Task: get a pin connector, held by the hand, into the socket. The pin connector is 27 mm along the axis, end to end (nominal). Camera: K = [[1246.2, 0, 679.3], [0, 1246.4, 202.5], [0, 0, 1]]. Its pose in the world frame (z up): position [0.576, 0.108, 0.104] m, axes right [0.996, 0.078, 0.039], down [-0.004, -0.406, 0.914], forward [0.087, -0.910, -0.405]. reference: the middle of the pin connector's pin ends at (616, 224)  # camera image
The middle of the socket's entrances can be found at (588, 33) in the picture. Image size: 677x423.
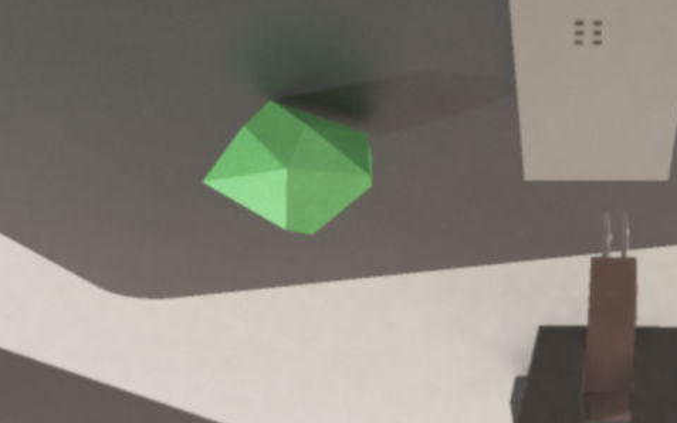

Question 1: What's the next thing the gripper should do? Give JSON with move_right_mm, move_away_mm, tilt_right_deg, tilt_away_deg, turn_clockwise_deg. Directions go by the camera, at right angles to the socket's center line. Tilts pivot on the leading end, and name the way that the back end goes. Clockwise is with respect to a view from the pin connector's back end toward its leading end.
{"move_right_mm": -3.5, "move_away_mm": -9.2, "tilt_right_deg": 3, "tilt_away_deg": 8, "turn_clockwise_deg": 3}
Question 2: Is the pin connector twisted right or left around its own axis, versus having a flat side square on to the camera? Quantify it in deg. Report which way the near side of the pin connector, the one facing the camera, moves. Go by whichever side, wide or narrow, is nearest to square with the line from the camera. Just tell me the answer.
3° left
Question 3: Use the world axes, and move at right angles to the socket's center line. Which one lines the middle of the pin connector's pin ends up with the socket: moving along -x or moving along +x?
-x
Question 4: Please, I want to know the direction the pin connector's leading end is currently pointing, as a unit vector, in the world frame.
[0.06, -0.14, -0.99]
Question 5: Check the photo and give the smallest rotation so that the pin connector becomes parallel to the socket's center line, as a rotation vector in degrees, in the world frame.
[8, 3, 0]
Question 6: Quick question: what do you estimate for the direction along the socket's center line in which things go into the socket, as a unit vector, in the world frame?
[0.00, 0.00, -1.00]
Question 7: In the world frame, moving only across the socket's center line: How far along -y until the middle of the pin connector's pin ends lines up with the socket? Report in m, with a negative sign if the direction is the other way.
-0.0091
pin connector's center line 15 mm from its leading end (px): (612, 321)
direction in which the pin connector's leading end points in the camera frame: [0.01, -0.84, 0.54]
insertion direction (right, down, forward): [-0.04, -0.91, 0.40]
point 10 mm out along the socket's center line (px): (589, 96)
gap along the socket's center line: 0.0250 m
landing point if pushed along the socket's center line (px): (613, 66)
